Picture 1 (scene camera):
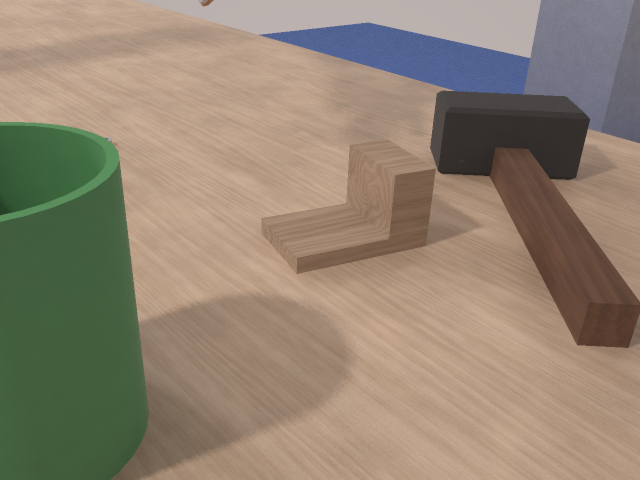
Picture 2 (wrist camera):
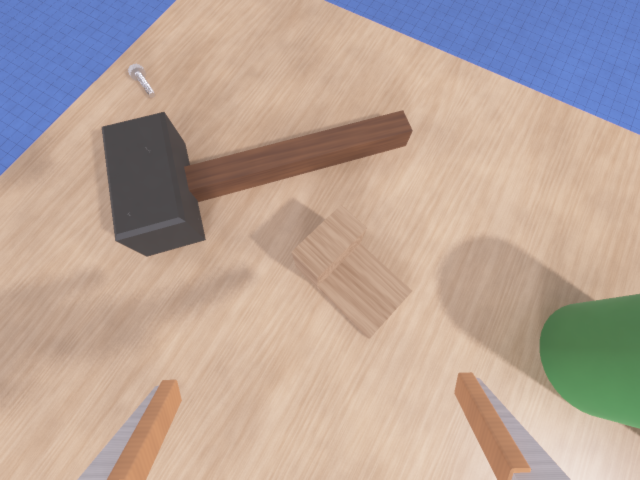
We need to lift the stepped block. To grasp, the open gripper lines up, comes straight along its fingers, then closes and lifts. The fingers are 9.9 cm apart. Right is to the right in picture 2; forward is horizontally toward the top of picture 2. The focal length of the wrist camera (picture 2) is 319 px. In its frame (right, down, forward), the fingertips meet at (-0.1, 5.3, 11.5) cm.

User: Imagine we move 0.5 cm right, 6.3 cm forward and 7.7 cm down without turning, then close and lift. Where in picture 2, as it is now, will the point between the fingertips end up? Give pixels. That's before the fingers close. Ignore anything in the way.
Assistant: (326, 265)

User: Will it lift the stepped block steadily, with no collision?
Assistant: No
